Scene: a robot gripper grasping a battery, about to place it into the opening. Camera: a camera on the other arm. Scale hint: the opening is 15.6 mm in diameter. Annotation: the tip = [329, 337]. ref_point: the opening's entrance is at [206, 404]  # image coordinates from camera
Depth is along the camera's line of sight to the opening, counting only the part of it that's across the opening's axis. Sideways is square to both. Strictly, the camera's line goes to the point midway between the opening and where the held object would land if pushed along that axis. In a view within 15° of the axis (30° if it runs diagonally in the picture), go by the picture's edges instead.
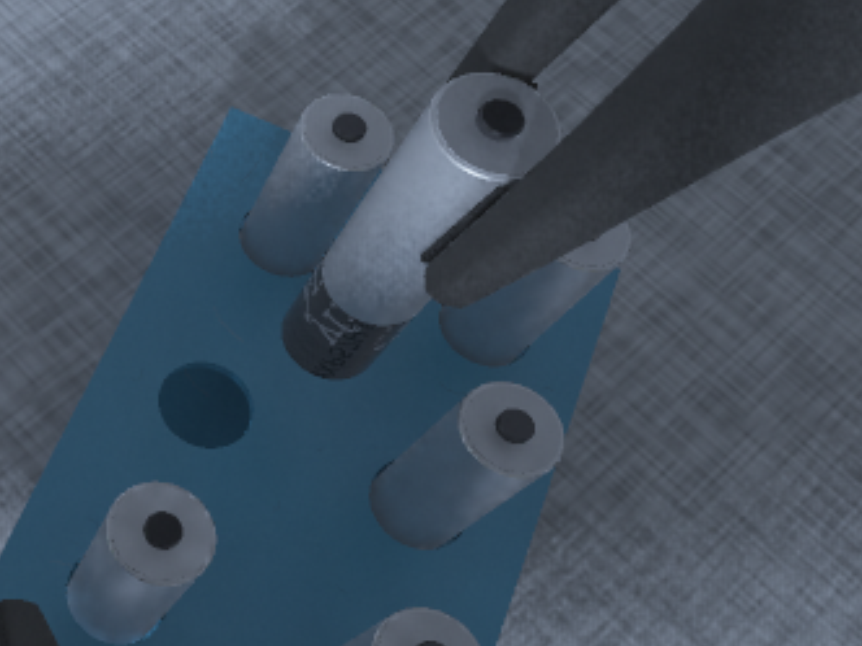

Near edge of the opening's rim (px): [181, 439]
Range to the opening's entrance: 19.6 cm
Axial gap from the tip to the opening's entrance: 19.9 mm
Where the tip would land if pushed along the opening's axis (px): [284, 395]
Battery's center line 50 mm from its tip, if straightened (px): [498, 114]

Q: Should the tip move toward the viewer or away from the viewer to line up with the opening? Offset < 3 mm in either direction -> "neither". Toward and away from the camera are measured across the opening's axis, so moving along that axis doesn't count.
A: Toward

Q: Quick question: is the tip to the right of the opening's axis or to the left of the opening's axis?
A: Right
